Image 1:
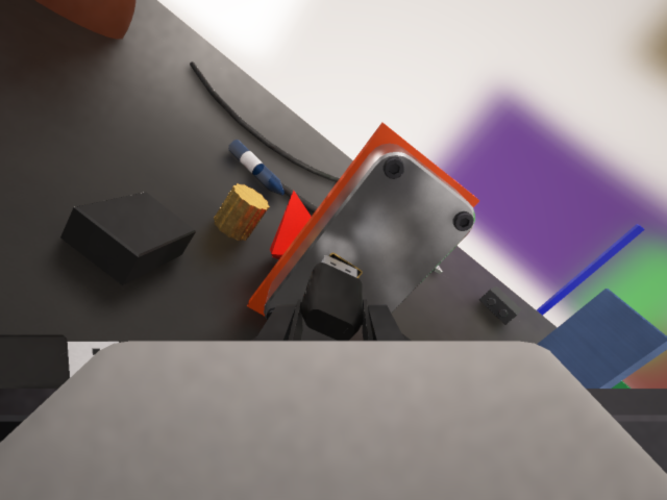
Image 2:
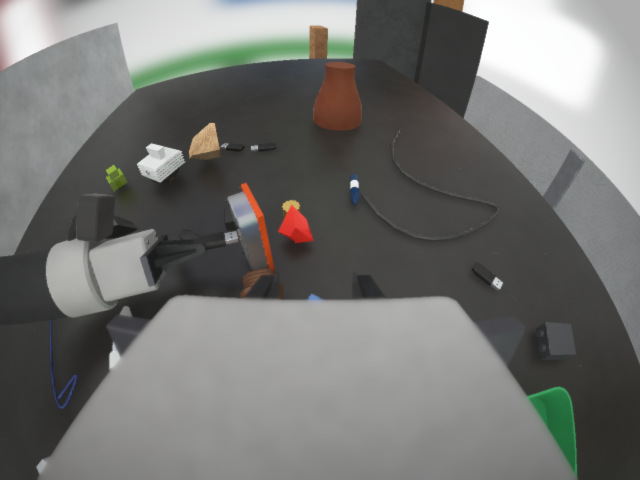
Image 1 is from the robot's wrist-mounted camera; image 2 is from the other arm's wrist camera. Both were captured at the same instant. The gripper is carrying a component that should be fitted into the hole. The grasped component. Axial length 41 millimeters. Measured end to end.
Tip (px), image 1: (338, 267)
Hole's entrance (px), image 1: (343, 267)
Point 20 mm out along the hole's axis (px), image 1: (344, 300)
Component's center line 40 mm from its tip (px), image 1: (330, 323)
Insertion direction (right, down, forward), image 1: [-0.01, -0.45, 0.89]
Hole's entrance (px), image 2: (240, 237)
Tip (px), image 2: (237, 236)
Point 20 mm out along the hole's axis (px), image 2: (220, 244)
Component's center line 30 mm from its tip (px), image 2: (206, 242)
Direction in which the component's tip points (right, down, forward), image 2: [0.93, -0.19, 0.30]
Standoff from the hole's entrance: 1.8 mm
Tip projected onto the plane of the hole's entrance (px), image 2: (239, 235)
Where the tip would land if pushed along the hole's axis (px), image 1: (338, 264)
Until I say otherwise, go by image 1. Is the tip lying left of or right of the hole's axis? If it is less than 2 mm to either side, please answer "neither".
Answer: neither
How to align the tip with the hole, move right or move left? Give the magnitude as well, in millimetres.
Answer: Right, 1.6 mm
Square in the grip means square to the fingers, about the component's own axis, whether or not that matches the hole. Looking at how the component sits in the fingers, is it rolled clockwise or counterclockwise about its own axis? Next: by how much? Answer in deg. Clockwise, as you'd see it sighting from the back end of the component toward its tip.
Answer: Clockwise, 25°
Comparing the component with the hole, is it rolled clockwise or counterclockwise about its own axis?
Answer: Counterclockwise
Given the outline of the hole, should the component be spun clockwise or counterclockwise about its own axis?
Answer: Clockwise
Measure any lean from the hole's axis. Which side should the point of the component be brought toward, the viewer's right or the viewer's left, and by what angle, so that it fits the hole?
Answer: The viewer's left, 3°
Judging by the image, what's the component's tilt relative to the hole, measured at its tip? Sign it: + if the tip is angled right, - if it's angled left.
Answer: 3°
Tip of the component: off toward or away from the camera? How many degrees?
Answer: Away, 10°
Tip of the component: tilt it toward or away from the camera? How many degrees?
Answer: Toward, 10°
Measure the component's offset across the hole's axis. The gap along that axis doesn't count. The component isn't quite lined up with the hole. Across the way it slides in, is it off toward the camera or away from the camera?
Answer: toward
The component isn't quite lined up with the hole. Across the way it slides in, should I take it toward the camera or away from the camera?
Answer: away
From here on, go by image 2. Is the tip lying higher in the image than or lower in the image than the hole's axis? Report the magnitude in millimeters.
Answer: Higher, 1.5 mm
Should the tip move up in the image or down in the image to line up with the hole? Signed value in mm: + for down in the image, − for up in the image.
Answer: 1.5
